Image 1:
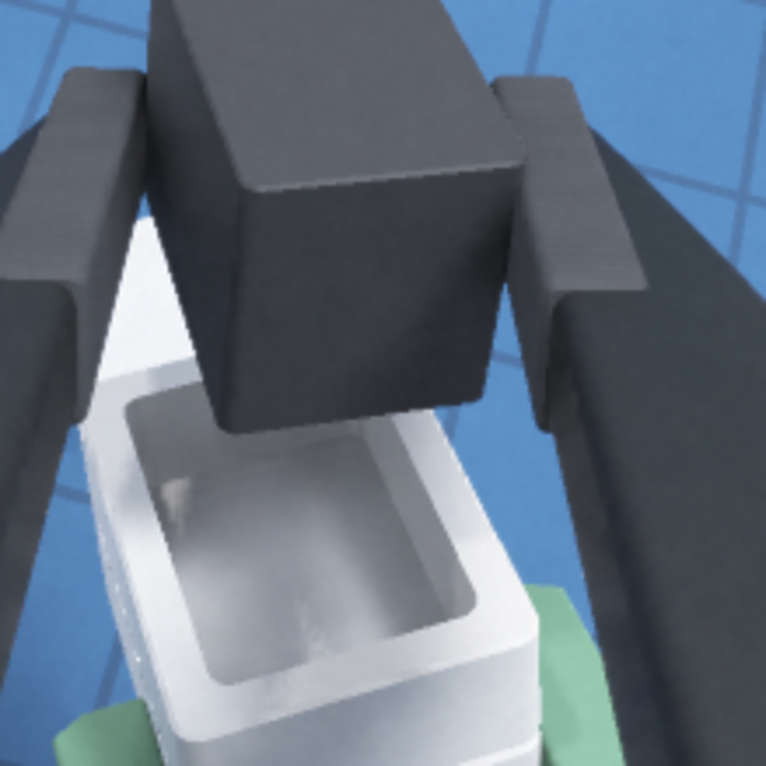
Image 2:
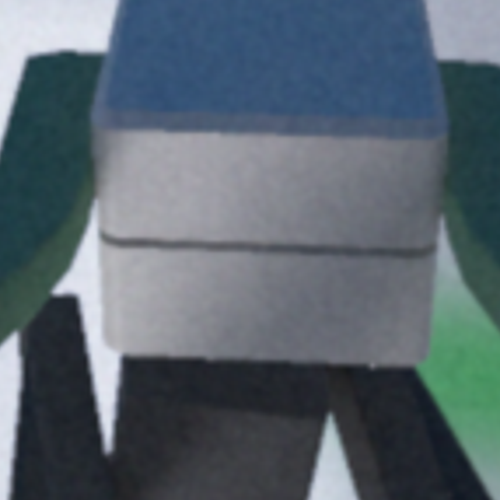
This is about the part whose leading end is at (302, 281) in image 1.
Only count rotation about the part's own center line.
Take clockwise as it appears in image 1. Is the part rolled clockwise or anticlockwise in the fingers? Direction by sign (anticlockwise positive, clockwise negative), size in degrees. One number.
16
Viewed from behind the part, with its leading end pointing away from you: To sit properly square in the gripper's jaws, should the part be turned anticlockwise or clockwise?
Clockwise
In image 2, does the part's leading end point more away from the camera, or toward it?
Toward
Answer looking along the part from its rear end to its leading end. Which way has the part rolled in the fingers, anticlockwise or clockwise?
Anticlockwise
